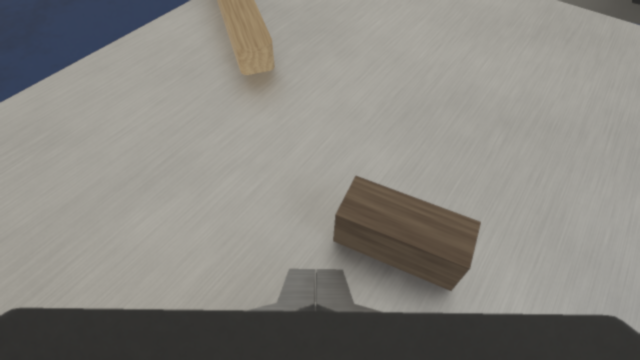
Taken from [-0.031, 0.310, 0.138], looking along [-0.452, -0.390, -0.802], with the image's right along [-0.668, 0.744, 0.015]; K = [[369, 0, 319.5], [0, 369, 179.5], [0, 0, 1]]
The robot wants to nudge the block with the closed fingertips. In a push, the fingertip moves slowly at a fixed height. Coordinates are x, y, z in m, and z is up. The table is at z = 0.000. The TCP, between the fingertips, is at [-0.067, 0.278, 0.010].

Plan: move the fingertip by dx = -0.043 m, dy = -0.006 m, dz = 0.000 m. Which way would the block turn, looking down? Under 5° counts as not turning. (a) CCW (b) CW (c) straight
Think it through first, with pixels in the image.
The push goes from [315, 287] to [376, 202].
In the image, it goes mostly up.
The center of mass is at [402, 232].
The push's line passes left of the center of mass.
Pushing up, left of the center of mass, turns it clockwise.
Answer: b
